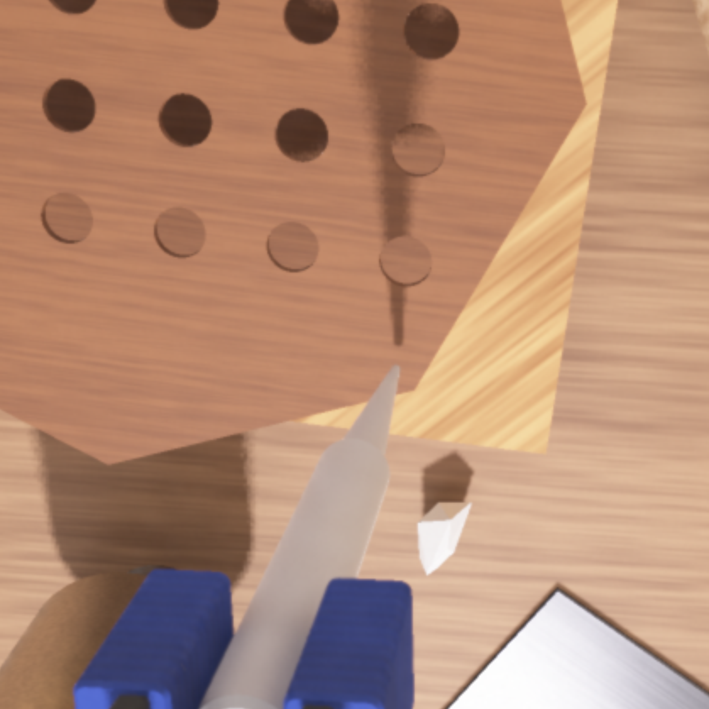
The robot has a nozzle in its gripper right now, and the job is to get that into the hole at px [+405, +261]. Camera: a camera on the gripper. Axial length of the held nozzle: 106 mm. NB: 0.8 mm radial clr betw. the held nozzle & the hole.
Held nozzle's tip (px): (395, 368)
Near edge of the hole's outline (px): (412, 237)
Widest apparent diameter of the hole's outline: 53 px
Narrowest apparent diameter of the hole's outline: 50 px
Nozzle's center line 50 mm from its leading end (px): (346, 491)
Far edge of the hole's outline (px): (399, 285)
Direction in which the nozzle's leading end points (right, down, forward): [0.10, -0.27, 0.96]
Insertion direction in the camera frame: [0.04, -0.29, 0.96]
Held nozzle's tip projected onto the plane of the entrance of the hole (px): (397, 361)

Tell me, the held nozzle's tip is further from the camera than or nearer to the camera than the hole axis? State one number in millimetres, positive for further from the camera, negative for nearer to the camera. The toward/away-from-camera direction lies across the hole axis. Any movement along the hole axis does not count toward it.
20.5

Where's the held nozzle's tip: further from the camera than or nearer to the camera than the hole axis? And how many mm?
Further, 20.5 mm

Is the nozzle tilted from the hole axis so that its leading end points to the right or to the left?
Right

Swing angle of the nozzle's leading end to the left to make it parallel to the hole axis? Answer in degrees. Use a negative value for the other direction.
3
